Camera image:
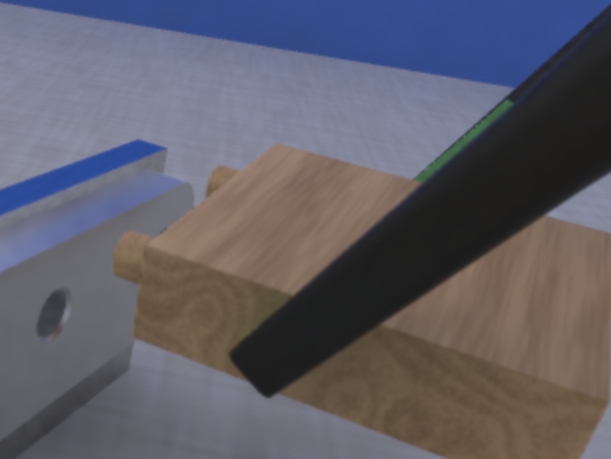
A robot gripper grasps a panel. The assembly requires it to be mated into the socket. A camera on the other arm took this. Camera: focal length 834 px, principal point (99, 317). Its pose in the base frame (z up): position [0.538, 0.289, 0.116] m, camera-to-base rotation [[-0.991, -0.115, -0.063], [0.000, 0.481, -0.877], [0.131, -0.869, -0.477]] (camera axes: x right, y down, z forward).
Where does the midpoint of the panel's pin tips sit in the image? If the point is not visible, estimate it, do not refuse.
(171, 214)
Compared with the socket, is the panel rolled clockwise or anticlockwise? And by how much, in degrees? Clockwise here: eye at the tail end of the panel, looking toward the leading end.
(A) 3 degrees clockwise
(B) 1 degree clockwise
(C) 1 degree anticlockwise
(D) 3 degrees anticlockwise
D
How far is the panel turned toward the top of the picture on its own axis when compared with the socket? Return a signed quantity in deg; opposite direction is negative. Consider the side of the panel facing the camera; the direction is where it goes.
-3
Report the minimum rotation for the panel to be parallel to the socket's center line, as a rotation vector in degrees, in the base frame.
[0, 0, -3]
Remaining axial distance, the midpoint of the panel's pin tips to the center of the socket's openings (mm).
8 mm
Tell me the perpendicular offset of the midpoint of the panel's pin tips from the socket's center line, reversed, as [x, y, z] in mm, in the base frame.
[2.1, 3.3, -15.8]
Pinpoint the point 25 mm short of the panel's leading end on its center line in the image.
(296, 254)
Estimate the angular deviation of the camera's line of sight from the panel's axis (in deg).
71
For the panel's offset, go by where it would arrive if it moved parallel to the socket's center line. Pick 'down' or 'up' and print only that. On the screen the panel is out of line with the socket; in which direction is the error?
up
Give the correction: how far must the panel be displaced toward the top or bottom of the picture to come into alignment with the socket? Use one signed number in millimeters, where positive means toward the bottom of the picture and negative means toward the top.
+16 mm
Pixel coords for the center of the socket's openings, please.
(112, 280)
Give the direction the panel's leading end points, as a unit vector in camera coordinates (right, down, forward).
[-0.87, -0.33, 0.37]
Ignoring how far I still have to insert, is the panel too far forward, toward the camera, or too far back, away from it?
It's too far forward.
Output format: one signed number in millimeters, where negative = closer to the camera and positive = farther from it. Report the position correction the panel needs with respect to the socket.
3
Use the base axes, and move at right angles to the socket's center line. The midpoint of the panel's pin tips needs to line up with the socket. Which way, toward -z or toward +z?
-z
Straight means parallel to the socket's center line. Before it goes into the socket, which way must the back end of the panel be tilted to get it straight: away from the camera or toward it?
The back end must be tilted 3° toward the camera.
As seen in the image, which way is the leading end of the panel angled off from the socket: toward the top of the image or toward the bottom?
bottom
